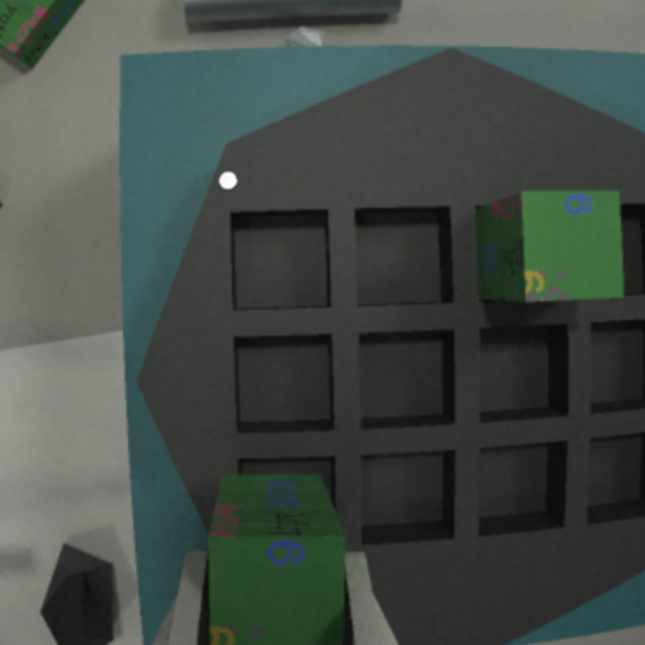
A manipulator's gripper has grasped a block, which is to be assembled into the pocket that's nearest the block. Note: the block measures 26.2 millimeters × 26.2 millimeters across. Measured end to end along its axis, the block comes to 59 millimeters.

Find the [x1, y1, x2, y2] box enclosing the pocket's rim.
[237, 455, 336, 549]

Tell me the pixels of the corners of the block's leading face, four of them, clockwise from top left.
(222, 474), (320, 474), (319, 565), (223, 566)

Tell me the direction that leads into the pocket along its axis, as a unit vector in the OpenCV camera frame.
[0.01, 0.03, 1.00]

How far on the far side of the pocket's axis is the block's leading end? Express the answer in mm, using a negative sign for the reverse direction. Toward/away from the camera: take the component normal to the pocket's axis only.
0.5

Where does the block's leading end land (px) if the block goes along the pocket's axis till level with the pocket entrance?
(272, 505)

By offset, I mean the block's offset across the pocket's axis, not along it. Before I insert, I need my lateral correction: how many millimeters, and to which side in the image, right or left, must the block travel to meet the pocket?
4.5 mm, right

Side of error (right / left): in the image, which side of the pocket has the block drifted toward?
Left

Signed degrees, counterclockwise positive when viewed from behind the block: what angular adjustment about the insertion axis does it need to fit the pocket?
+2

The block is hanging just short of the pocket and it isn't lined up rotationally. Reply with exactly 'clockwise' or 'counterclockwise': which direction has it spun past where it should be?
clockwise

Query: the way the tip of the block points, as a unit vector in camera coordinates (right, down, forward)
[-0.02, 0.08, 1.00]

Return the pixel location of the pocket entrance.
(287, 503)

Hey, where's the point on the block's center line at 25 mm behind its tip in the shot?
(273, 548)

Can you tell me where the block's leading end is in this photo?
(271, 521)

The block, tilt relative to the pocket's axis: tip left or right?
left

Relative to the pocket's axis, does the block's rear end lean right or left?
right

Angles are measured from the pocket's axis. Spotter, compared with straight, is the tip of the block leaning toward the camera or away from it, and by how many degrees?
Away from the camera, 3°

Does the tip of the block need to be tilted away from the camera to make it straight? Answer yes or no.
no
